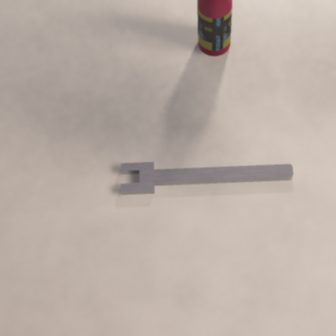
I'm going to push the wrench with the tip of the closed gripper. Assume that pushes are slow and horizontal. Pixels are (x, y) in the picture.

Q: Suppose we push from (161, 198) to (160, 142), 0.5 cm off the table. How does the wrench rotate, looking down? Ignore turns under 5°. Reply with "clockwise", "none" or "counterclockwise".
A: clockwise

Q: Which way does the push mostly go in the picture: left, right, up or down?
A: up
